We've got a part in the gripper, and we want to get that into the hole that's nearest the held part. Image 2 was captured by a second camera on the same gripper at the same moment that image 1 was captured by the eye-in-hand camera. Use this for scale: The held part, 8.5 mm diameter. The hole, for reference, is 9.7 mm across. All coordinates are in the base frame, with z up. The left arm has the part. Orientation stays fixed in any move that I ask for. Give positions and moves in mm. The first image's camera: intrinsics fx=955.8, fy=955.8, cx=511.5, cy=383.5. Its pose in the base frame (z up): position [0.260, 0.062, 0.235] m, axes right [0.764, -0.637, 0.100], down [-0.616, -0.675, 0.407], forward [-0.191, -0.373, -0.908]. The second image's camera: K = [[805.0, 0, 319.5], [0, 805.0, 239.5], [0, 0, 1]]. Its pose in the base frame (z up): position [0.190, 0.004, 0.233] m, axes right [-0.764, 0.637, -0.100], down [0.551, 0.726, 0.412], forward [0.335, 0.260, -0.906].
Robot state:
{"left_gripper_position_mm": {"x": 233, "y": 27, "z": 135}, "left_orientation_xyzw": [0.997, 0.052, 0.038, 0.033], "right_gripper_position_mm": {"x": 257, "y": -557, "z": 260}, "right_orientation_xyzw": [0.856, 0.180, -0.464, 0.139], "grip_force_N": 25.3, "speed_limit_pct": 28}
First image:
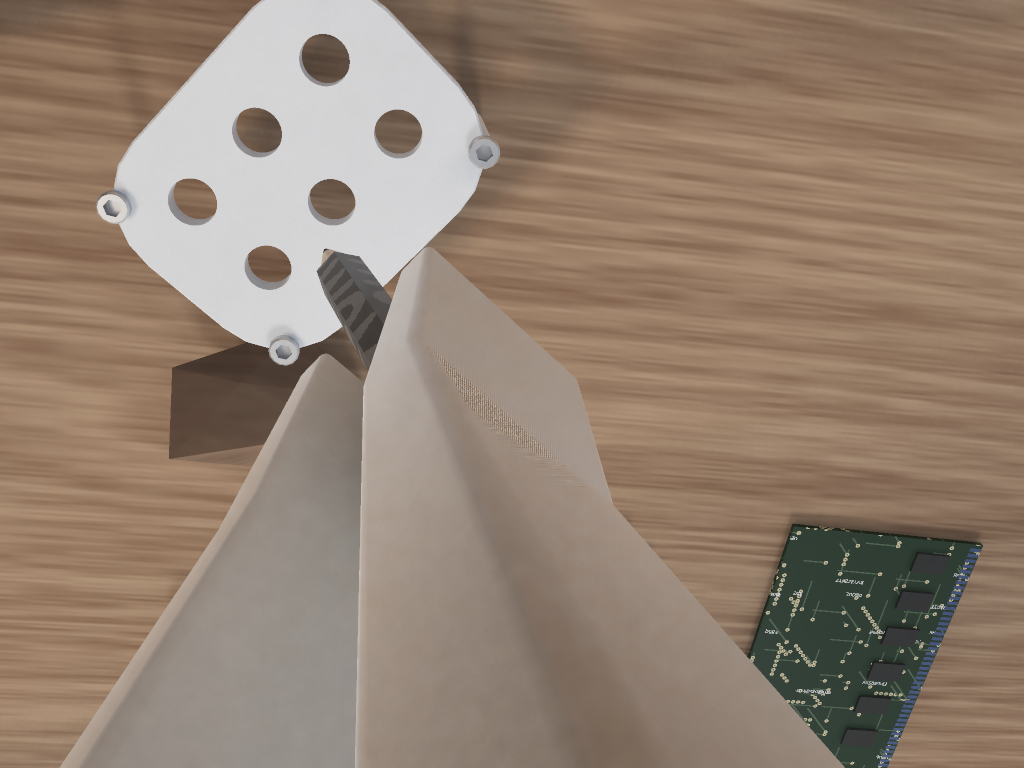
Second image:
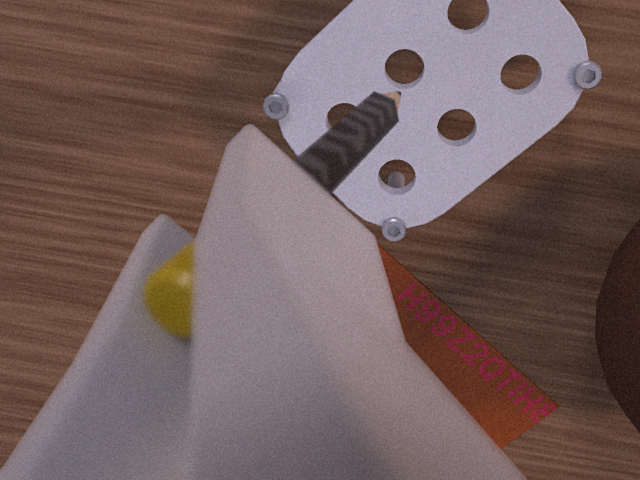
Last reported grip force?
25.3 N

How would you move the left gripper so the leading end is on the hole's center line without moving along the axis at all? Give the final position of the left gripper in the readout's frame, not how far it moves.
{"x": 233, "y": 29, "z": 135}
